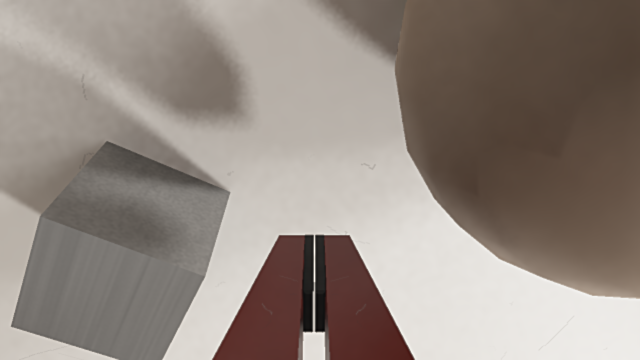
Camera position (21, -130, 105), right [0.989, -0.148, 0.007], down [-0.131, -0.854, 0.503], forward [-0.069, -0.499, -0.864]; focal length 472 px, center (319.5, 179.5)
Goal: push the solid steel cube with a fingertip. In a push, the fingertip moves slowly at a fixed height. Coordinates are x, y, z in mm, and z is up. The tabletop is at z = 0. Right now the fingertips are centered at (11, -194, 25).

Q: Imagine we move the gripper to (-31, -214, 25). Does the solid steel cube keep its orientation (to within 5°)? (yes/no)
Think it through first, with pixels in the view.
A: The push goes from (314, 253) to (157, 340).
In the view, it goes mostly left.
The center of mass is at (131, 253). Projected to the push's height, it's at (117, 279).
The push's line passes below the center of mass.
Pushing left, below the center of mass, turns it clockwise.
Answer: no
